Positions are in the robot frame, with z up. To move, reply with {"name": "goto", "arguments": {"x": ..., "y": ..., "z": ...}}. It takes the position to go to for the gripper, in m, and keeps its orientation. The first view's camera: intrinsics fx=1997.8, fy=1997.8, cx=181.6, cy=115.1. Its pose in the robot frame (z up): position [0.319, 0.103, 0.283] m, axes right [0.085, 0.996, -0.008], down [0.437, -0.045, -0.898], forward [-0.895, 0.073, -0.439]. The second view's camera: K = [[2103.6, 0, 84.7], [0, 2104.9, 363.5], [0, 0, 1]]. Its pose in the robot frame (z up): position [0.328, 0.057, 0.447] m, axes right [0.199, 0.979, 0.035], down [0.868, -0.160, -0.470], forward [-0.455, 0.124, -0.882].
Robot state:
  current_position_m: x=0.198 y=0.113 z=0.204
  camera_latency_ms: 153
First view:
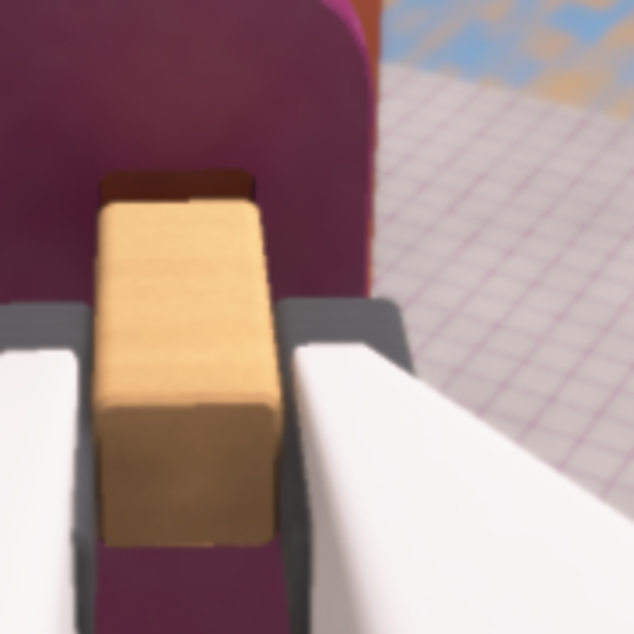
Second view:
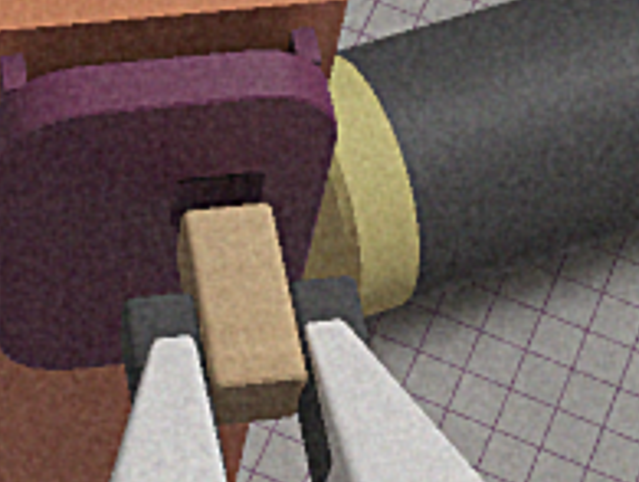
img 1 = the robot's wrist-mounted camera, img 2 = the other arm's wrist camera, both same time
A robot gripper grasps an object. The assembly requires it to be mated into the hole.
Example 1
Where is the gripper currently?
x=0.198 y=0.113 z=0.204
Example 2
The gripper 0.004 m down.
{"name": "goto", "arguments": {"x": 0.198, "y": 0.113, "z": 0.200}}
